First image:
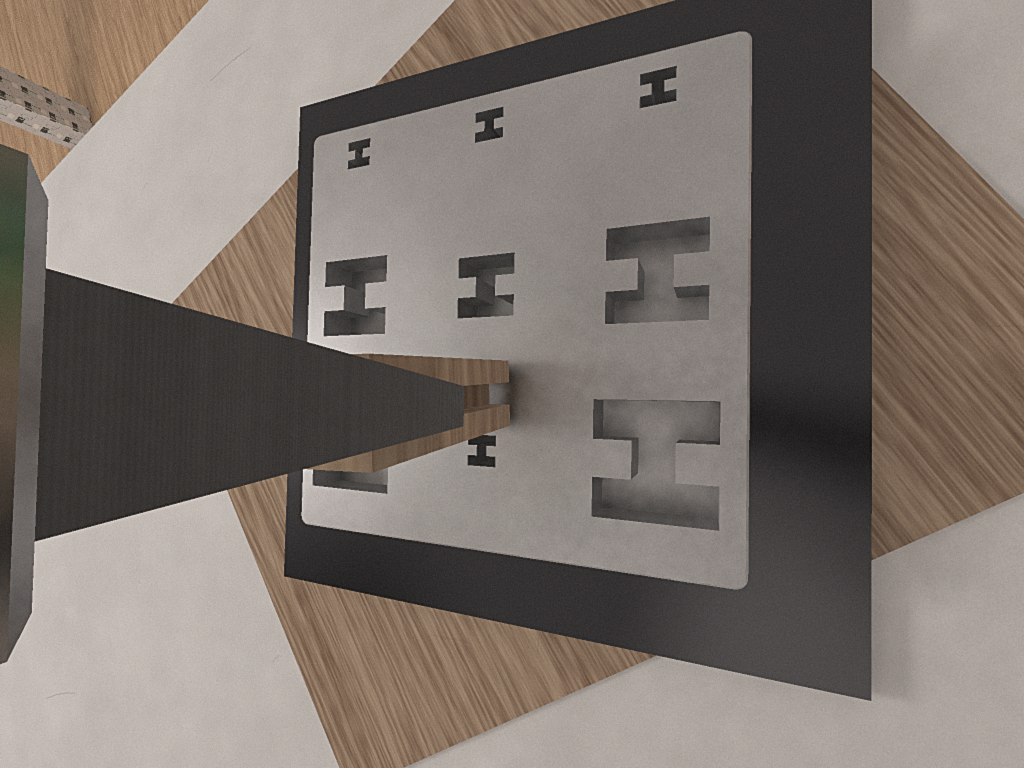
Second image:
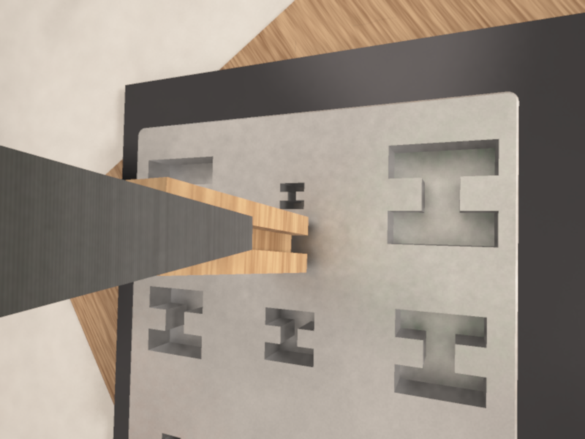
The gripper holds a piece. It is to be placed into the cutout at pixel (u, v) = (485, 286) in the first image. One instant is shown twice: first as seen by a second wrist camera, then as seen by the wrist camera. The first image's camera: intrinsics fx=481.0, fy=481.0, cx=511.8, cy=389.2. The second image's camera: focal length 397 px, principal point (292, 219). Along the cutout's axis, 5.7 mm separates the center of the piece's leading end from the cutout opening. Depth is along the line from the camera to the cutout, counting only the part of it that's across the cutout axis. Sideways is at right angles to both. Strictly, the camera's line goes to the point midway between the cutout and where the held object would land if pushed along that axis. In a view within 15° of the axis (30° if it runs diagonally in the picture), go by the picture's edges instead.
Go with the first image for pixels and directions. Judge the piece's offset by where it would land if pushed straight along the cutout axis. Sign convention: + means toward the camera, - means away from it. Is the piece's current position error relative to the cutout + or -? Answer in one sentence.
The error is +.
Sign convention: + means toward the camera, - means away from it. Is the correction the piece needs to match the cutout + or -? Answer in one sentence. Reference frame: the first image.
The correction is -.
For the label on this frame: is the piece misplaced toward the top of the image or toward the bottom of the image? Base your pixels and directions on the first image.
Bottom
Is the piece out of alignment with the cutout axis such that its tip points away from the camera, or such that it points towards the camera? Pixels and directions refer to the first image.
Away
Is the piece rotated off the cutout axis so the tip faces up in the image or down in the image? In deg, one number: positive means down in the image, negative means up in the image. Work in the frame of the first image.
-3
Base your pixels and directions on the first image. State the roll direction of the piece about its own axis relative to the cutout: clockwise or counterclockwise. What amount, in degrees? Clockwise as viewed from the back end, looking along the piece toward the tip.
Counterclockwise, 1°
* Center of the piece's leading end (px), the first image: (479, 393)
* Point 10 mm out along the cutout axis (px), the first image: (473, 279)
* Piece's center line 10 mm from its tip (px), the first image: (467, 394)
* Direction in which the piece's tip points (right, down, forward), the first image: [0.32, -0.04, 0.95]
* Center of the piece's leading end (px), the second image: (282, 244)
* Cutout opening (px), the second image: (288, 336)
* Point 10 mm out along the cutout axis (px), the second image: (279, 342)
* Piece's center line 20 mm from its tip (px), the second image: (258, 241)
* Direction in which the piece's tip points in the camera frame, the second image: [0.44, 0.11, 0.89]
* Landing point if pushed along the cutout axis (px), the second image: (288, 243)
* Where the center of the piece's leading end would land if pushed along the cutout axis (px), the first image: (486, 393)
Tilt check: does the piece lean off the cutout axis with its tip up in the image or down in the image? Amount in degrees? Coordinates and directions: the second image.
Down, 5°
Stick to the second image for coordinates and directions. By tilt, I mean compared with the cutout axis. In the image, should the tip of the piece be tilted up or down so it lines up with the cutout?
up
